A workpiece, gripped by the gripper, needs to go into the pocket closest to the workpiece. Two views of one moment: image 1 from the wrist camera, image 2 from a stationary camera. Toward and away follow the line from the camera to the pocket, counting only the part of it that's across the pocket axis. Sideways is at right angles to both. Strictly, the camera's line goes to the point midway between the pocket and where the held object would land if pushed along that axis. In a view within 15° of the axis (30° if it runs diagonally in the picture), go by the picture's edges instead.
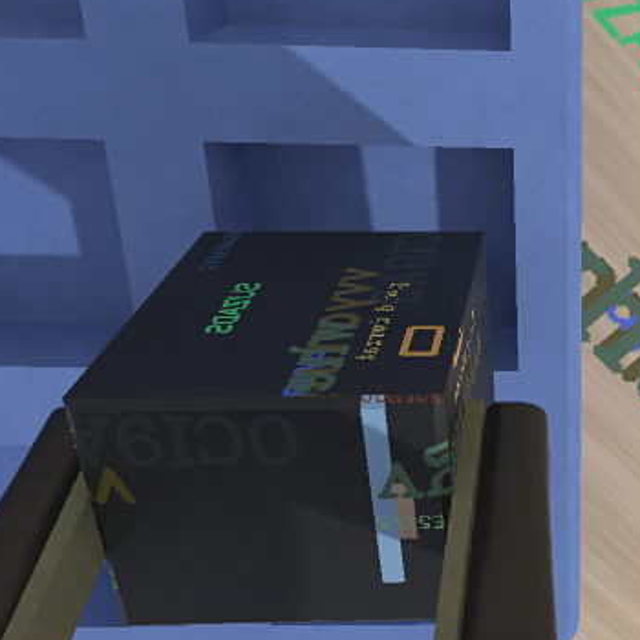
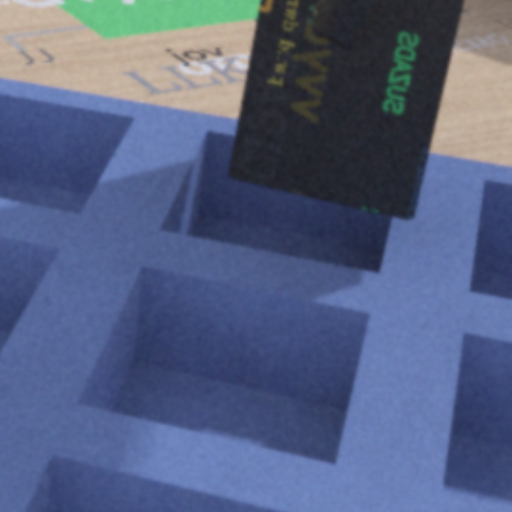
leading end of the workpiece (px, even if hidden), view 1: (358, 325)
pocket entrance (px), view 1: (369, 262)
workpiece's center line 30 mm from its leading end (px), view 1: (291, 481)
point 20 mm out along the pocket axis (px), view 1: (330, 331)
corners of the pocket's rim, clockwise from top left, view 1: (203, 141), (513, 148), (518, 371), (234, 368)
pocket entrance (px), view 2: (286, 196)
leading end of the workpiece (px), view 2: (330, 156)
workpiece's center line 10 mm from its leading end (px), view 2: (345, 86)
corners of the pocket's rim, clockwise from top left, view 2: (207, 130), (404, 165), (379, 273), (159, 230)
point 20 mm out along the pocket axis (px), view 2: (304, 56)
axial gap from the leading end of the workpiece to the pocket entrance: 0.69 cm
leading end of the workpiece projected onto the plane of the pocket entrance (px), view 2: (324, 204)
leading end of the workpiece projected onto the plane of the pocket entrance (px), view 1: (370, 301)

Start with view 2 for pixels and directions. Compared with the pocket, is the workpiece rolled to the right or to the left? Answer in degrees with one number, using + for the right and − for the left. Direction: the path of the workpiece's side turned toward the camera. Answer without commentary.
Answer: 1

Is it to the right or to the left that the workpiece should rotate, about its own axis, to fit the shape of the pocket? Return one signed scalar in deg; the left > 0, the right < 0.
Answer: 1

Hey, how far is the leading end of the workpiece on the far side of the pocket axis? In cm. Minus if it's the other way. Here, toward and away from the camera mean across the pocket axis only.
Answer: -0.06

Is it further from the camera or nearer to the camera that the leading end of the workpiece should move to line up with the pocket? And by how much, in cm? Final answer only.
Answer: further, 0.06 cm

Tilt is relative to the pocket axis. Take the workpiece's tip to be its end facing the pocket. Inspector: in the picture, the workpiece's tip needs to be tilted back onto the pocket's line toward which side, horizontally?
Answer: Right

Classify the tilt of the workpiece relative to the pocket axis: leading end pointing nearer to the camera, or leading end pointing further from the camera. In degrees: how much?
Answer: 0°
